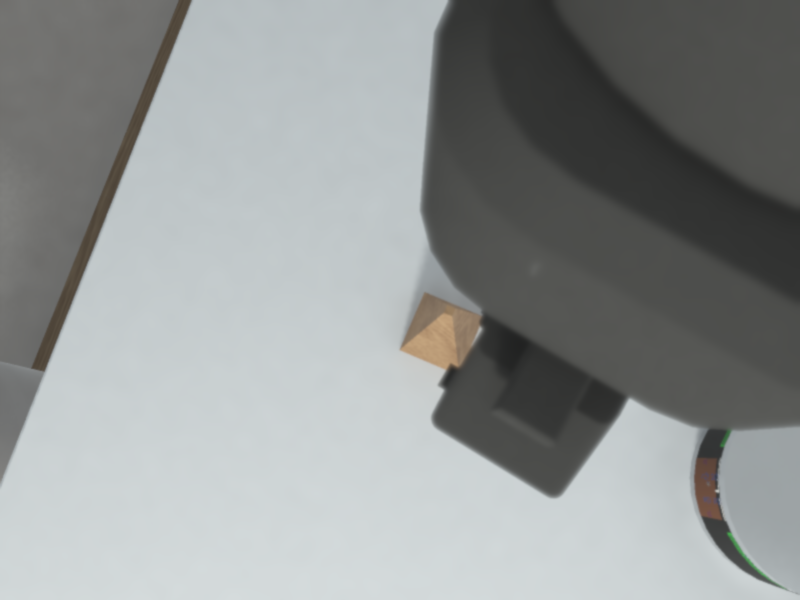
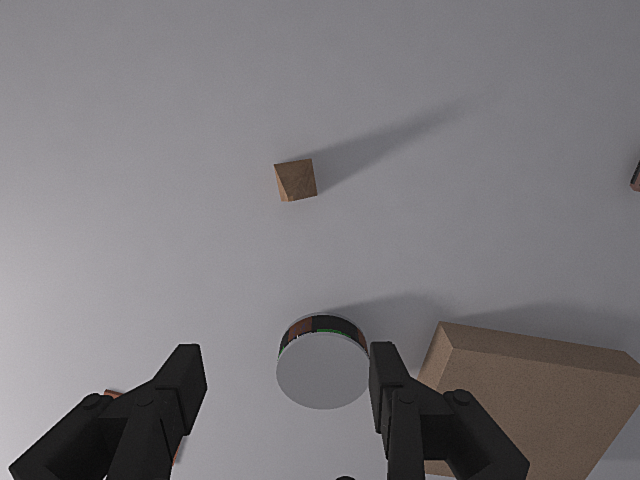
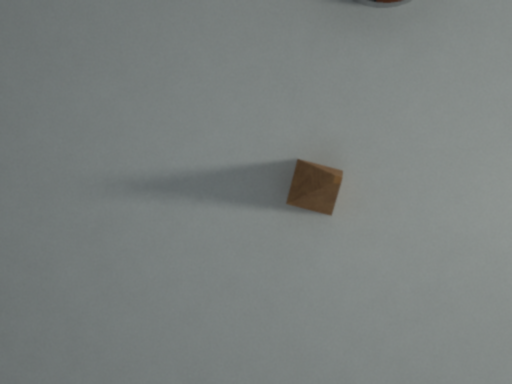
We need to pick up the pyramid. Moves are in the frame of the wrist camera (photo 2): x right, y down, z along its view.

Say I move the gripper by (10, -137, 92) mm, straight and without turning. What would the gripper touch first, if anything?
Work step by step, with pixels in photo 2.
Path of the gripper's tip: (286, 365) to (316, 88)
Height above the table: 182 mm to 45 mm
Nothing is in the way.
Answer: Nothing

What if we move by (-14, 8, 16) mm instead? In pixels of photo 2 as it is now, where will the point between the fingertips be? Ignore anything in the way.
(254, 372)

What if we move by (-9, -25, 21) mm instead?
(270, 286)

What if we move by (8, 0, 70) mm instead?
(312, 320)

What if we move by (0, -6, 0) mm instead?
(286, 348)

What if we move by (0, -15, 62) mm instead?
(297, 296)

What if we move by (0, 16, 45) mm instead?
(295, 365)
